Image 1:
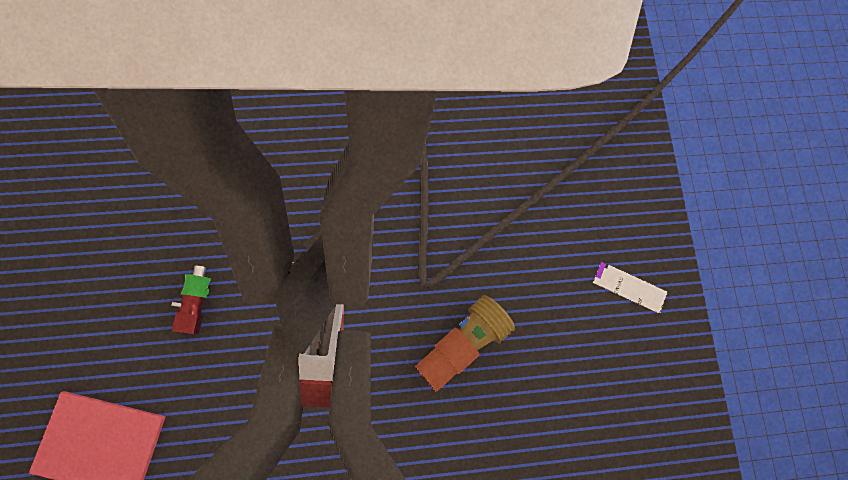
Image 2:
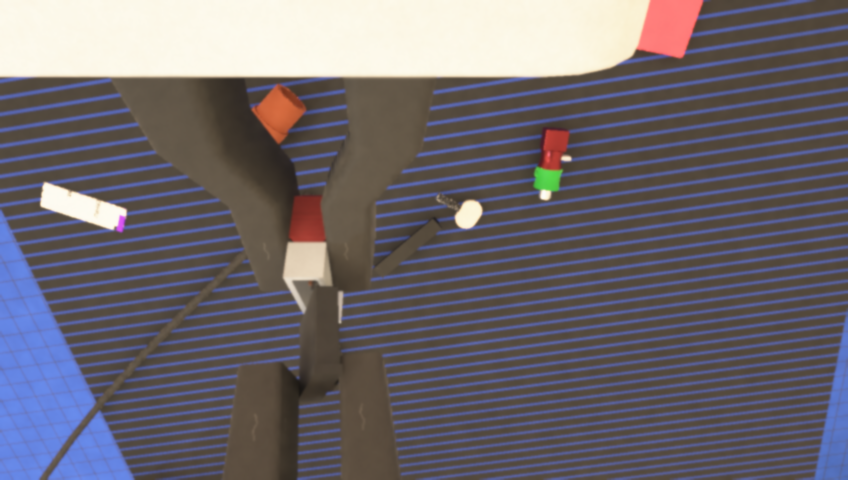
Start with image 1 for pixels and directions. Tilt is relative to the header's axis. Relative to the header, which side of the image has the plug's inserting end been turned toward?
Right

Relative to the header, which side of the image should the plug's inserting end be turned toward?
Left

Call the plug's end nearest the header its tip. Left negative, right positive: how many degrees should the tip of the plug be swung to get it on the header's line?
-5°

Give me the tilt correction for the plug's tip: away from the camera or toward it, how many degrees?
Away from the camera, 2°

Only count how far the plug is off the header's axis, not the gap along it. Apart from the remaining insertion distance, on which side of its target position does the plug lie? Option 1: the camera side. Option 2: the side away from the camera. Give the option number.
1

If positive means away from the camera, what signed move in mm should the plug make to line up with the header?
+1.7 mm

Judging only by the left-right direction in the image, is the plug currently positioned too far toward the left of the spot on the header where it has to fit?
Yes

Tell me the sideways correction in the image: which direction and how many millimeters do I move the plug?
Right, 1.5 mm

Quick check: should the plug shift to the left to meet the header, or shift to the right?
It should shift to the right.

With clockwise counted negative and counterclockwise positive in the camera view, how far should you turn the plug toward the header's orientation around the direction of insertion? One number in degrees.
+19°

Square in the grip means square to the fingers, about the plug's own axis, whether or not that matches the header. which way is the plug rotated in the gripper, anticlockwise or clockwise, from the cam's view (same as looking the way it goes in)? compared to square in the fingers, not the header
clockwise

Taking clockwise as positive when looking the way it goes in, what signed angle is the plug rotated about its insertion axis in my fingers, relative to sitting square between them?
19°

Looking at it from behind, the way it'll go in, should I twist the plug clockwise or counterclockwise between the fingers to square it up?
counterclockwise
